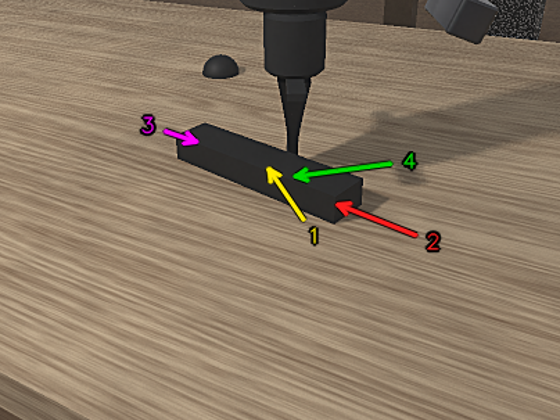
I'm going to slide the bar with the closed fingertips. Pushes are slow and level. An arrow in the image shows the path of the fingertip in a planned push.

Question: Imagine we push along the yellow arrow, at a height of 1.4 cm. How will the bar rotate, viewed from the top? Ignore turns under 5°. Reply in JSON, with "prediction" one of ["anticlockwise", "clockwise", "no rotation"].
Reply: {"prediction": "anticlockwise"}
